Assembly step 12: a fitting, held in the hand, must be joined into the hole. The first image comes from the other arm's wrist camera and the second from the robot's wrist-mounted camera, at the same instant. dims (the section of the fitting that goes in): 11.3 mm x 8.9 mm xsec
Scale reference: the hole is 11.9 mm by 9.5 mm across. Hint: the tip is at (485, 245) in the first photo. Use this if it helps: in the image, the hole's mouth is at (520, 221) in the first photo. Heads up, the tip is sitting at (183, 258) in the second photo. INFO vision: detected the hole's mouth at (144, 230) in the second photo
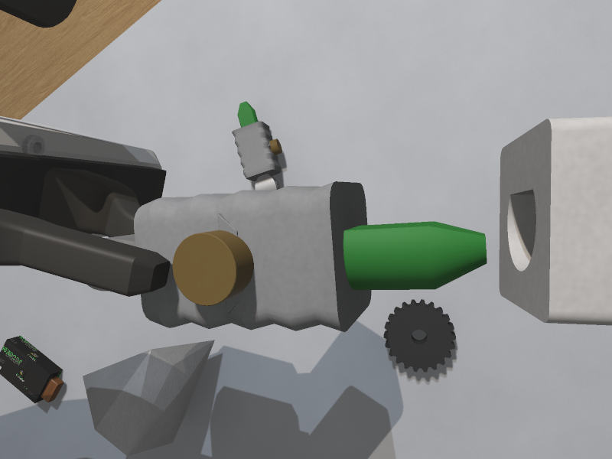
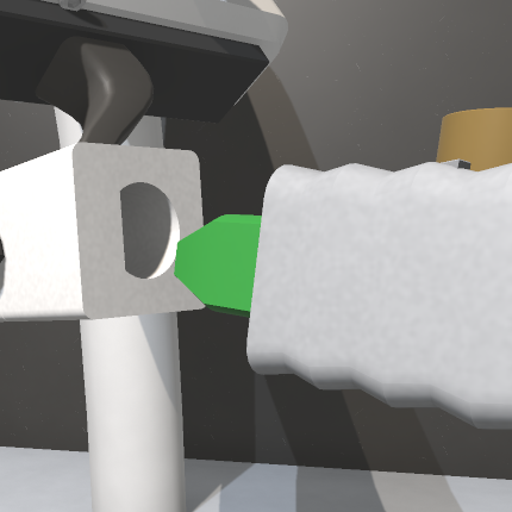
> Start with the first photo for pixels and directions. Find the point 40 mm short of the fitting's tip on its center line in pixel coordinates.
(216, 255)

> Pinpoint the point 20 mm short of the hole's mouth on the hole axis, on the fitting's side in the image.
(353, 220)

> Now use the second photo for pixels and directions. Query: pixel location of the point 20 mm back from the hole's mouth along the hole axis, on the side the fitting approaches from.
(278, 206)

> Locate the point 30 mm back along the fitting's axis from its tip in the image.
(437, 287)

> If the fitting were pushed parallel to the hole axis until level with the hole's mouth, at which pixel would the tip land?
(165, 261)

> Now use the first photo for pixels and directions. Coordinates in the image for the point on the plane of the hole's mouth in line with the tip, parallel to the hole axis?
(511, 245)

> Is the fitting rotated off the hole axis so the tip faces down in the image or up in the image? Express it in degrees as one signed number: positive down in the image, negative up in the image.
-3

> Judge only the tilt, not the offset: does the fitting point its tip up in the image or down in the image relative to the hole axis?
Up

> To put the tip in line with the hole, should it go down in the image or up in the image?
Up

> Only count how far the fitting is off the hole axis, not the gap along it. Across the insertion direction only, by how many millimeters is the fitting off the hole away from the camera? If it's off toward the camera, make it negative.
+3.9 mm

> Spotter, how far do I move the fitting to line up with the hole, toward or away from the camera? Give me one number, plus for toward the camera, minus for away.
+3.9 mm

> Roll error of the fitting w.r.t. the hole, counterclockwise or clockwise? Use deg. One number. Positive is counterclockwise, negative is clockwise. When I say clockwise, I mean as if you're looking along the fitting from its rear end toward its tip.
-4

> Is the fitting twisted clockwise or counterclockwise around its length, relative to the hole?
Clockwise

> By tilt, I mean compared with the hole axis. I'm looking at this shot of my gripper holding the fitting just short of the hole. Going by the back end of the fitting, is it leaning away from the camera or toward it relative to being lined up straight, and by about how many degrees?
Away from the camera, 10°

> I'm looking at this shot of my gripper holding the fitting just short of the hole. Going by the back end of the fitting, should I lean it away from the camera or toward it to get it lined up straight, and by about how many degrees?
Toward the camera, 10°
